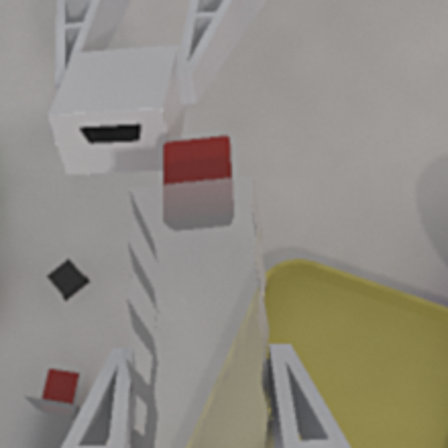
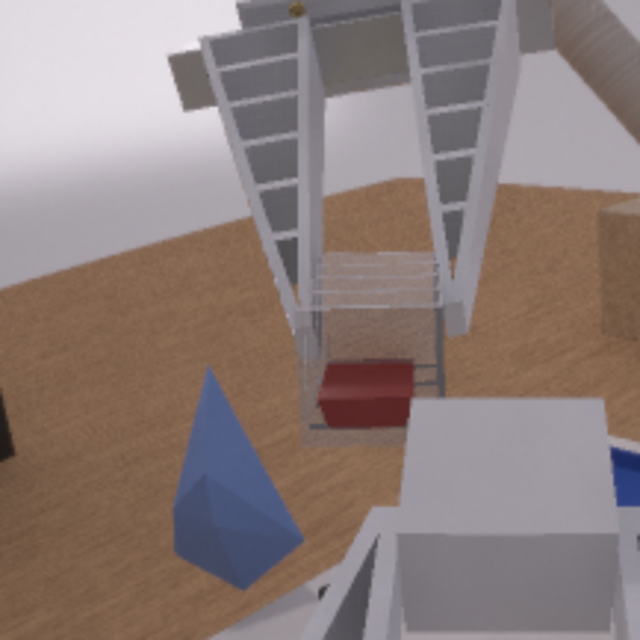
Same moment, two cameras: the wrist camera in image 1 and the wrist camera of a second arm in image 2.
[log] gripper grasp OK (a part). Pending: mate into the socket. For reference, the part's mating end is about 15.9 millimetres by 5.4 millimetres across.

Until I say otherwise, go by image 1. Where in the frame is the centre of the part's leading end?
[197, 144]

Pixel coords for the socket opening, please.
[111, 134]

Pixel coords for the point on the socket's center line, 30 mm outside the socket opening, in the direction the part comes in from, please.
[86, 218]

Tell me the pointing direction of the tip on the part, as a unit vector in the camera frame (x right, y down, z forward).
[-0.02, -0.90, 0.44]

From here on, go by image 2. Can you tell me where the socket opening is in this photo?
[503, 434]

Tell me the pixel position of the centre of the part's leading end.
[366, 413]

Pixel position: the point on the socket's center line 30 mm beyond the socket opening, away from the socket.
[503, 329]

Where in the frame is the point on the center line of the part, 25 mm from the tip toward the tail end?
[372, 367]

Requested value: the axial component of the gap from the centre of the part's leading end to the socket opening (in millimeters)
6 mm

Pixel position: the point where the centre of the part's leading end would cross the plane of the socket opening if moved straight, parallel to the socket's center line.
[362, 434]

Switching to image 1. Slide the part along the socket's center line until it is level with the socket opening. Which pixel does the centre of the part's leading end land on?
[200, 130]

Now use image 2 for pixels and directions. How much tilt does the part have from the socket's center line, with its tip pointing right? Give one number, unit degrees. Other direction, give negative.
3

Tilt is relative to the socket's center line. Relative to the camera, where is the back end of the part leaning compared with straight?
Away from the camera
